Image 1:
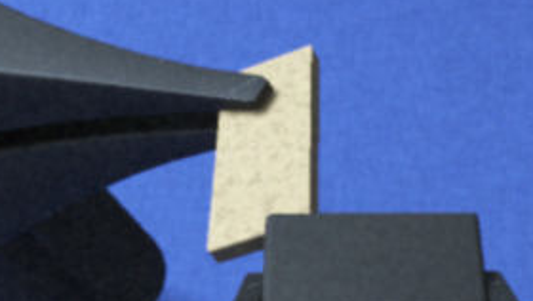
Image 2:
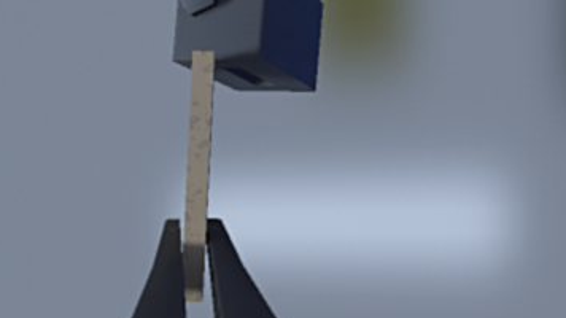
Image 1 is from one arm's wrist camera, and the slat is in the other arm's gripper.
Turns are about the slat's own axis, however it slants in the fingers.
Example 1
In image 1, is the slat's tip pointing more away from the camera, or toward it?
toward
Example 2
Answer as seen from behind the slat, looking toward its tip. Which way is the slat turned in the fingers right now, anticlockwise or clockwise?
anticlockwise
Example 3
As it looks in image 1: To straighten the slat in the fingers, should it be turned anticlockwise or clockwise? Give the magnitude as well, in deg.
anticlockwise, 4°
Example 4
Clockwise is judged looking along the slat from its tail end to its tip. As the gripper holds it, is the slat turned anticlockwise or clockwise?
anticlockwise
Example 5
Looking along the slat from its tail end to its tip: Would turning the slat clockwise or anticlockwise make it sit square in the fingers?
clockwise
